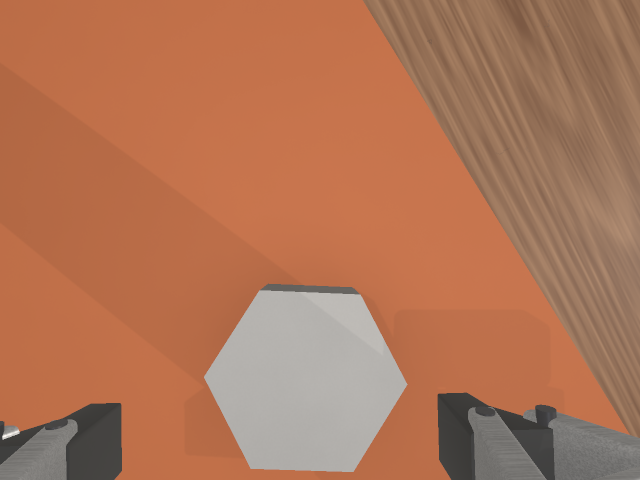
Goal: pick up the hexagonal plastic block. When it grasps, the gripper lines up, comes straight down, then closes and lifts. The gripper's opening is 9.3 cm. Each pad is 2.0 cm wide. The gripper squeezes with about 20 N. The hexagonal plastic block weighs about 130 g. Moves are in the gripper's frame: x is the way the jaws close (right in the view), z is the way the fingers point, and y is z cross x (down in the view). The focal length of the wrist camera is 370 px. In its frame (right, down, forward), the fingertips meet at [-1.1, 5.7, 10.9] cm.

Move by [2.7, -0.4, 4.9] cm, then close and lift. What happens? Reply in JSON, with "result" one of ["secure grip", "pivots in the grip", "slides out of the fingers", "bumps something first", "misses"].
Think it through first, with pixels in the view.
Open fingertips: [243, 367] and [460, 361]
Their height above the table: 2.8 cm
Way in: a finger hits the hexagonal plastic block at [242, 393].
Answer: {"result": "bumps something first"}

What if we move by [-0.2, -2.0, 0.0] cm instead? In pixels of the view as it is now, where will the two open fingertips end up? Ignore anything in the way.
[115, 368] and [430, 359]
